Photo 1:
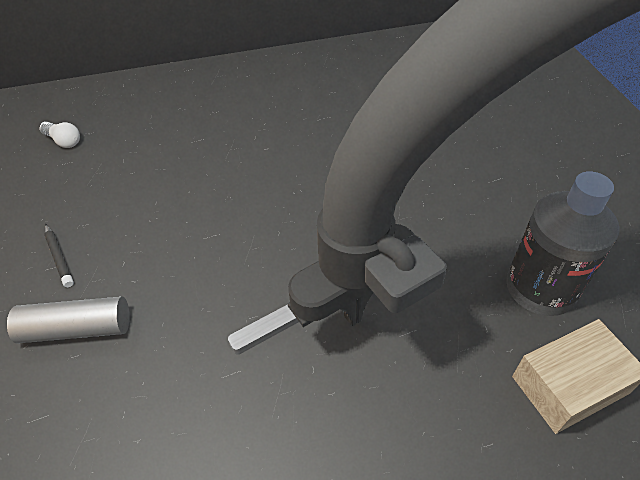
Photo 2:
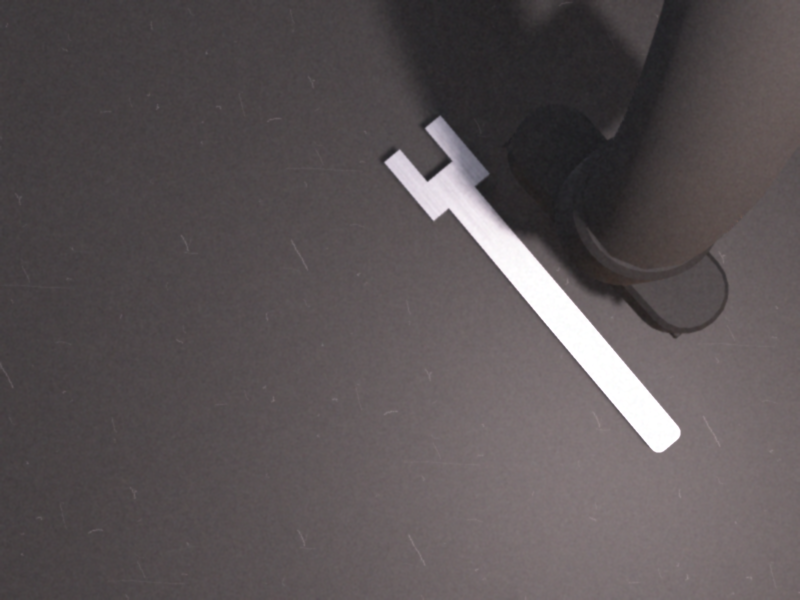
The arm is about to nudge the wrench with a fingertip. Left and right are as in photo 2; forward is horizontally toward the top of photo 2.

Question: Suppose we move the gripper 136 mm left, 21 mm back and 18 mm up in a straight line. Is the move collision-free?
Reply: No
